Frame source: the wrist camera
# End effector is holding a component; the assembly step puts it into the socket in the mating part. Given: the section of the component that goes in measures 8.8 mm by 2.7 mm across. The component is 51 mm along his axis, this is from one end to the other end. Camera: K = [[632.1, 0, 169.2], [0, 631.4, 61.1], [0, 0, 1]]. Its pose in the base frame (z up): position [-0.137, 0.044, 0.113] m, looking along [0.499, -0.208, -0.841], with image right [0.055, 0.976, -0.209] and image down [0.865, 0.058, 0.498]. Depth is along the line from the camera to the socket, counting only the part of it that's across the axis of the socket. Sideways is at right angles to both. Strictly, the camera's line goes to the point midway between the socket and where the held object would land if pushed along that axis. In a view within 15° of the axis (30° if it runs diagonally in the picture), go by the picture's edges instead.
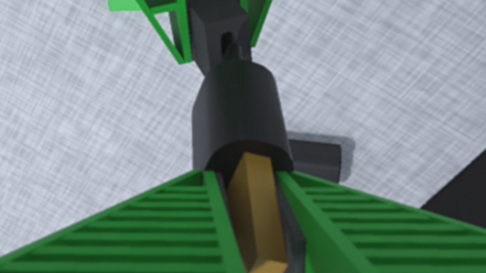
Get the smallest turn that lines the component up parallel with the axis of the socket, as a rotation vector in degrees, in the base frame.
[-16, -5, 2]
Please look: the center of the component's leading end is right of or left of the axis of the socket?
left
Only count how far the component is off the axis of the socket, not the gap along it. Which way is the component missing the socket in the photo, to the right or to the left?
It's missing it to the left.
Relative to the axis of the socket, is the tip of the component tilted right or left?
right
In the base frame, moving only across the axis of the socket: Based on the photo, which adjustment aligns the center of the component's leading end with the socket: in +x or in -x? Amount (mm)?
-x, 0.1 mm
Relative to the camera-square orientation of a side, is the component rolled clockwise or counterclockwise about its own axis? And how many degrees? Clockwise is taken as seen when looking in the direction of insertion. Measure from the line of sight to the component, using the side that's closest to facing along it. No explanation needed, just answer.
clockwise, 24°
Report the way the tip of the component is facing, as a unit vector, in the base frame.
[-0.08, -0.19, -0.98]
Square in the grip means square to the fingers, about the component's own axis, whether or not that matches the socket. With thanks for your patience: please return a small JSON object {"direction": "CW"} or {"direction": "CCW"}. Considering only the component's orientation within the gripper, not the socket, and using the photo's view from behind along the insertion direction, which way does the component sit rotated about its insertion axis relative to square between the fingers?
{"direction": "CW"}
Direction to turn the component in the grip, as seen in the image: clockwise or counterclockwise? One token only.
counterclockwise
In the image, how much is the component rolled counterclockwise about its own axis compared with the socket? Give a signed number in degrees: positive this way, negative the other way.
-23
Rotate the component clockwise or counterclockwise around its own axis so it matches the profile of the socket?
counterclockwise
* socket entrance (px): [230, 52]
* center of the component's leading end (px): [228, 61]
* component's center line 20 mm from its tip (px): [236, 130]
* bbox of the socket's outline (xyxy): [221, 32, 238, 72]
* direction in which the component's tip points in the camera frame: [0.01, -0.57, 0.82]
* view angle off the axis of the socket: 33°
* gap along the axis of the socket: 2.9 mm
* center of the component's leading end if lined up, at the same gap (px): [235, 59]
